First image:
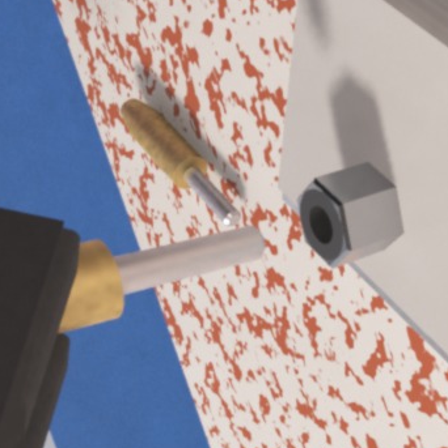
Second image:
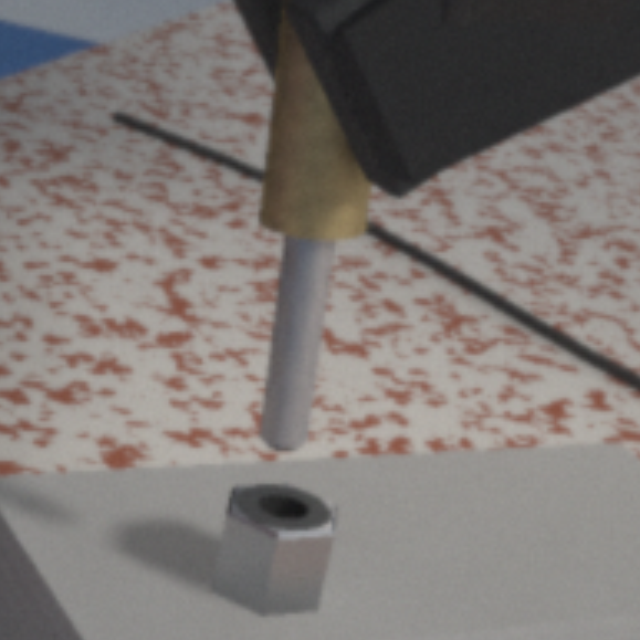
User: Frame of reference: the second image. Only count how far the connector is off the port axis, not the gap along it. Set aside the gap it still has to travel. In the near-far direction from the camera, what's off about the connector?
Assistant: It's too near the camera.
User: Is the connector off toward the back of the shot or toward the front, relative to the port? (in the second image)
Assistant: Toward the front
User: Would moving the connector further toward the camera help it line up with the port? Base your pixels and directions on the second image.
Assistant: No
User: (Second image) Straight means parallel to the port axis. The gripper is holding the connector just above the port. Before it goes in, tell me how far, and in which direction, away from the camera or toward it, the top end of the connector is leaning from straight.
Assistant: 2 degrees, away from the camera
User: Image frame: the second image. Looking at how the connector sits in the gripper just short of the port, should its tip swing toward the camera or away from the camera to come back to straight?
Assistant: Its tip should swing 2° away from the camera.
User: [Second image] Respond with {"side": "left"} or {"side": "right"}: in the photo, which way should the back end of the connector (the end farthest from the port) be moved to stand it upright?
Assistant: {"side": "right"}
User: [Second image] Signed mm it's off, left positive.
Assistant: 1.1 mm
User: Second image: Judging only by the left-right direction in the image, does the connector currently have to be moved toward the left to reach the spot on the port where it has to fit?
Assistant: No
